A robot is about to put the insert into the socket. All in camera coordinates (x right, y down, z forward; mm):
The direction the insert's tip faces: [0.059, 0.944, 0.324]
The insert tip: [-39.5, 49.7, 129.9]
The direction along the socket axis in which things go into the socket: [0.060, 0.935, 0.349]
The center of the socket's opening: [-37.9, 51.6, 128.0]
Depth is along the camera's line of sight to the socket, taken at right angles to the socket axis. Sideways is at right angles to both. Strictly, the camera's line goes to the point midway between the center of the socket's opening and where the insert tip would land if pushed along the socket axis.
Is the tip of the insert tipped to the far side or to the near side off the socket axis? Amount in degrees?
Near side, 1°
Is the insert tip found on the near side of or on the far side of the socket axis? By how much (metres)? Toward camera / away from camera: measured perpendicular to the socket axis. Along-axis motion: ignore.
Far side, 0.0029 m
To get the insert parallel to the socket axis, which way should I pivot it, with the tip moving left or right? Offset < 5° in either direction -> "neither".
neither
